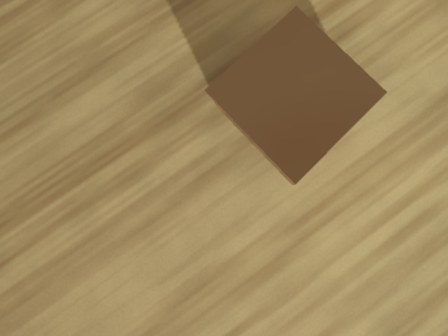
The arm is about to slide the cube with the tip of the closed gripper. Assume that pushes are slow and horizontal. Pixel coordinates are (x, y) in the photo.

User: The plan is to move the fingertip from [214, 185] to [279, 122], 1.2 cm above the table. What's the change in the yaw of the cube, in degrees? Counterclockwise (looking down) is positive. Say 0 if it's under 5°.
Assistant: 0
